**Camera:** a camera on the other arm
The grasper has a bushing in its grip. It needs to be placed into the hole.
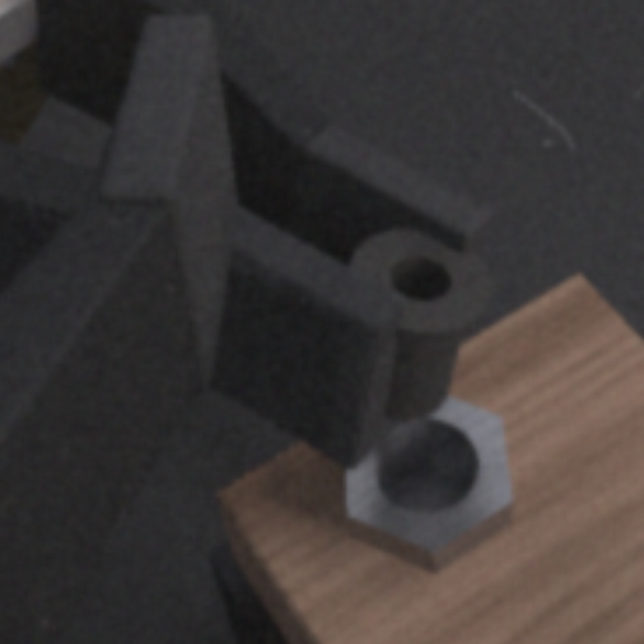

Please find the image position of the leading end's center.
(399, 381)
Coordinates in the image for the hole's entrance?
(426, 465)
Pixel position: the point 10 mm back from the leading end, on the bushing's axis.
(410, 328)
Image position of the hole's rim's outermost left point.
(374, 469)
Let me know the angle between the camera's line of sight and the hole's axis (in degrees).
28
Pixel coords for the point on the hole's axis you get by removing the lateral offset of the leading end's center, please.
(422, 396)
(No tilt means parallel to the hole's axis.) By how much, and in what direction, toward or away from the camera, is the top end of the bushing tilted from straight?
9° away from the camera
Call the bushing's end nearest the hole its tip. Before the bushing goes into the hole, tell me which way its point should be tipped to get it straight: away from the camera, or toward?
Away
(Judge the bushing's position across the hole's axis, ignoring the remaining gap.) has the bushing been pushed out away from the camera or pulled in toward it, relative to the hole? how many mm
pushed out away from the camera, 2.5 mm
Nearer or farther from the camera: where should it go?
nearer
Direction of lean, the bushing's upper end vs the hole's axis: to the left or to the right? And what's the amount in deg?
11 degrees right
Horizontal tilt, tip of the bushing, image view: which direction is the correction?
Right
